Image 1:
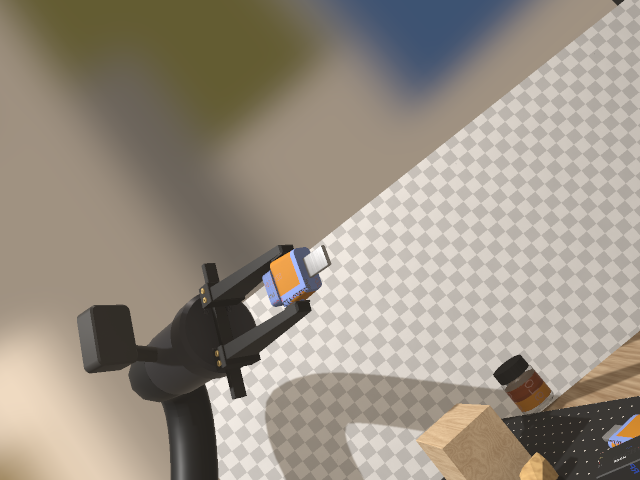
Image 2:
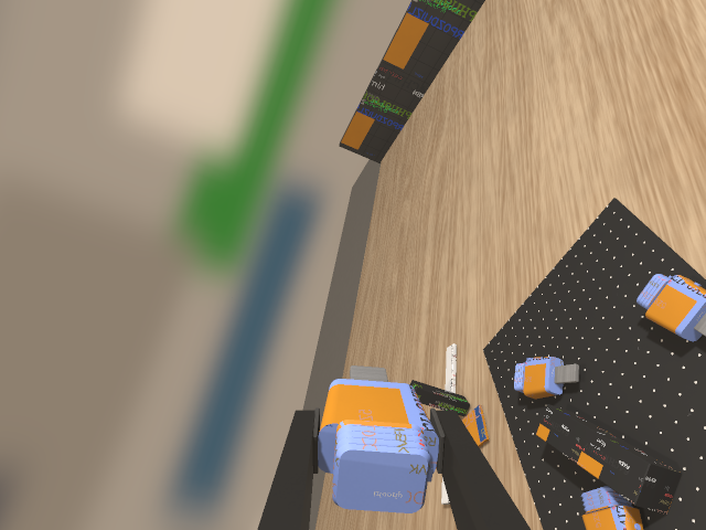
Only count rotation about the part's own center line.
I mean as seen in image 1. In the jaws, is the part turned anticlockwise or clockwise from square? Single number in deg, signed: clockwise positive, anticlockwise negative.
-5
